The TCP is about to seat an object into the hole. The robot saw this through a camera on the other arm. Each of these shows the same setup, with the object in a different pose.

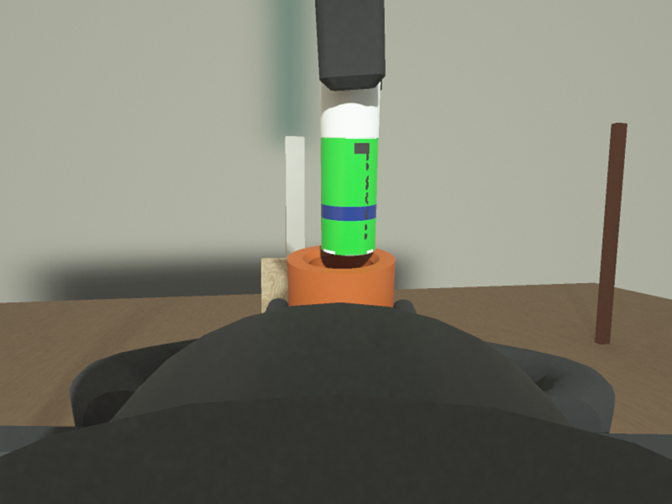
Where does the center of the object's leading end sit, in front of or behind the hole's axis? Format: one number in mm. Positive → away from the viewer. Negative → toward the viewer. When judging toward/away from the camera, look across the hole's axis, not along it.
+2.5

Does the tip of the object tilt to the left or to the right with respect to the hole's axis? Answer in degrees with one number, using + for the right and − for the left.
0

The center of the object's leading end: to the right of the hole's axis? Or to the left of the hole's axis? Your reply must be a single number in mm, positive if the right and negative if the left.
+1.8

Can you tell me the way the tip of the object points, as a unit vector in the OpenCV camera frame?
[0.00, 0.97, 0.26]

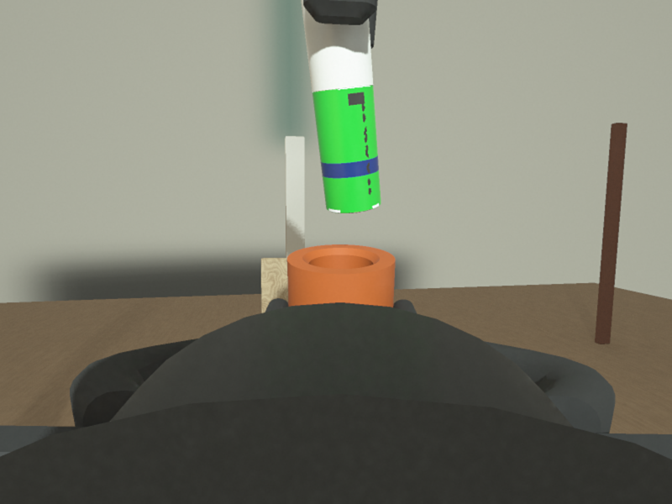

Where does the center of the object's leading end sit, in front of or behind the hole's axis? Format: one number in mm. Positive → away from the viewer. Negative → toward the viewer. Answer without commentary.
+3.4

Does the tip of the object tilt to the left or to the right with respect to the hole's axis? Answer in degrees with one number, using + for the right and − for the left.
+6

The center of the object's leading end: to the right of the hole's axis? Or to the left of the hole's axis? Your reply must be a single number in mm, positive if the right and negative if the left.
+3.1

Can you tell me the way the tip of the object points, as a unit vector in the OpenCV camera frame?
[0.11, 0.92, 0.37]

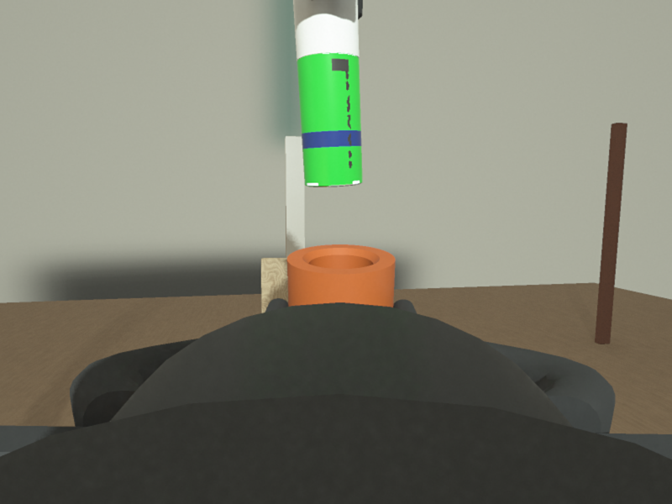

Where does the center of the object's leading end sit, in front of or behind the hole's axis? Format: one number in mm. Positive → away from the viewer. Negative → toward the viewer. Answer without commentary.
-0.2

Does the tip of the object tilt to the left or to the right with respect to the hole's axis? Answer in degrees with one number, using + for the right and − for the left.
+3

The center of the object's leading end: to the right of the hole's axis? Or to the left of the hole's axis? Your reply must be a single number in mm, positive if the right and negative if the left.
-2.0

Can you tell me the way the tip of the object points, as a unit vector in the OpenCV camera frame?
[0.04, 0.97, 0.23]

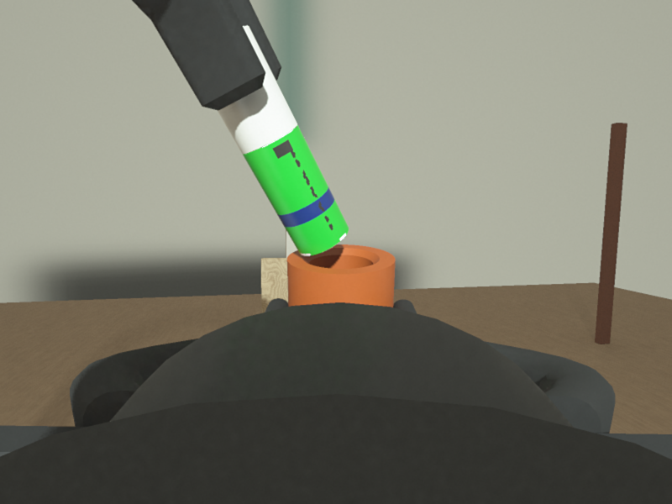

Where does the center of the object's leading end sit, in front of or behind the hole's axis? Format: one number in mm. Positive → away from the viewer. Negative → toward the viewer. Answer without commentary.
+0.3

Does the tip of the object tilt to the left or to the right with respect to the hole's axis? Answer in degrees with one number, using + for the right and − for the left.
+26

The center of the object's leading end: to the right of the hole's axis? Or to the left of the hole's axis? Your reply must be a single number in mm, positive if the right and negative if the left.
-4.4

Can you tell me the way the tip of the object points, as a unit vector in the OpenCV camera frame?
[0.43, 0.81, 0.41]

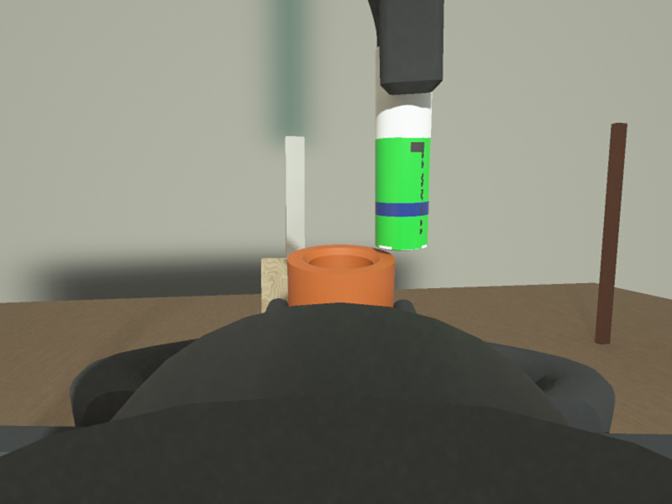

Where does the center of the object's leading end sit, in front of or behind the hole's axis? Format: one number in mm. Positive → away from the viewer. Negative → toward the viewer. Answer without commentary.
+7.9

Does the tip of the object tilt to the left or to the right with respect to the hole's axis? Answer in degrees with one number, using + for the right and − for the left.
+2

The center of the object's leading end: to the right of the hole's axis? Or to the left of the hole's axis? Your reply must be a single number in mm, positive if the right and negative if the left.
+15.8

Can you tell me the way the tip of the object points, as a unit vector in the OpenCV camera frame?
[0.02, 0.98, 0.21]

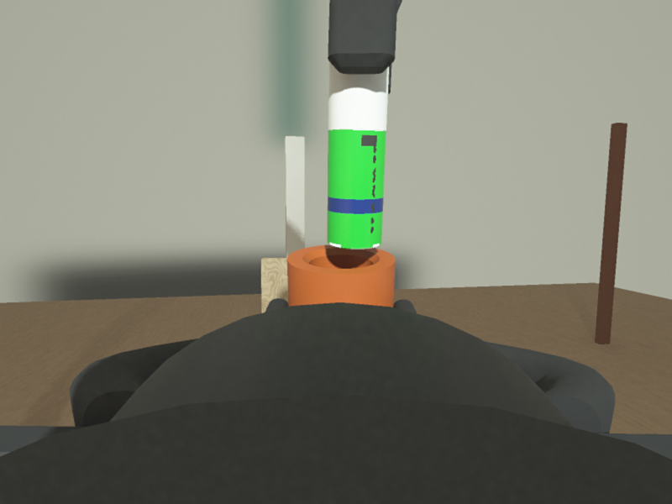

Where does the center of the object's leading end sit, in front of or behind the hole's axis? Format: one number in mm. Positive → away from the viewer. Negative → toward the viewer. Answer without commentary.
+2.1

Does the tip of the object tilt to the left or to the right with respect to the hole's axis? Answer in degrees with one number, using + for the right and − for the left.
-1

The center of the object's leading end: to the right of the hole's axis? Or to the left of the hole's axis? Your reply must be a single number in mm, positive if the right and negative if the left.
+3.4

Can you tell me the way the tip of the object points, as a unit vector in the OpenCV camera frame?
[-0.01, 0.97, 0.24]

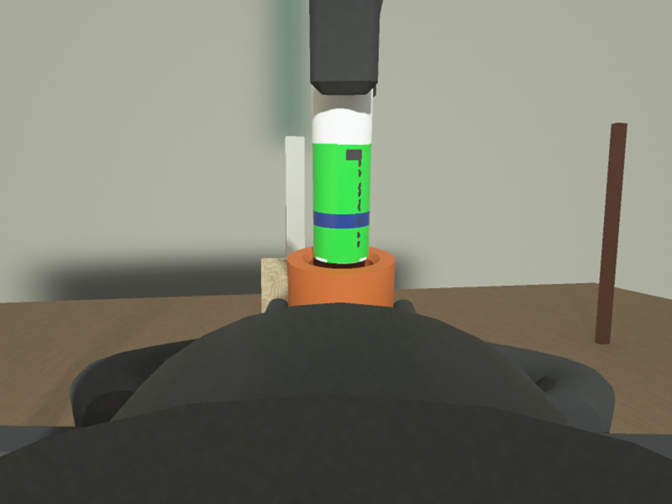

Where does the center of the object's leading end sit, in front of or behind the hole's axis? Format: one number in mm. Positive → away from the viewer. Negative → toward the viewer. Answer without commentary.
0.0

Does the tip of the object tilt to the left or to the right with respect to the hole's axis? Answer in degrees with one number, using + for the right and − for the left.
0

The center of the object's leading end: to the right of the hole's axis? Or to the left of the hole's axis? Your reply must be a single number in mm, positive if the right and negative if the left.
0.0

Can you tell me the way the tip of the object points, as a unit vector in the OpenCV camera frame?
[0.00, 0.97, 0.26]

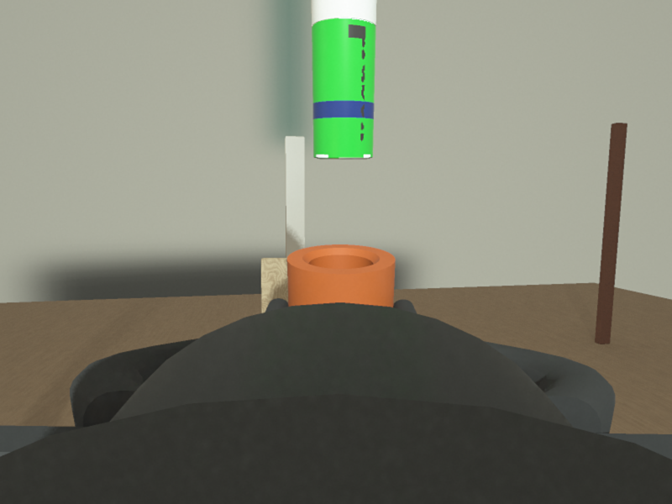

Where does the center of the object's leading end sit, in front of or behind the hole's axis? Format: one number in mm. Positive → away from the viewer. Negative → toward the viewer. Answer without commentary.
-0.9

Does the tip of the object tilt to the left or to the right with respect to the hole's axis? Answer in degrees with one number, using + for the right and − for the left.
0

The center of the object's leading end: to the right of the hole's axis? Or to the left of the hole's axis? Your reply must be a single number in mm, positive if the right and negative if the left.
+0.3

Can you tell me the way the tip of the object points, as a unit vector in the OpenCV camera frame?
[0.00, 0.97, 0.26]
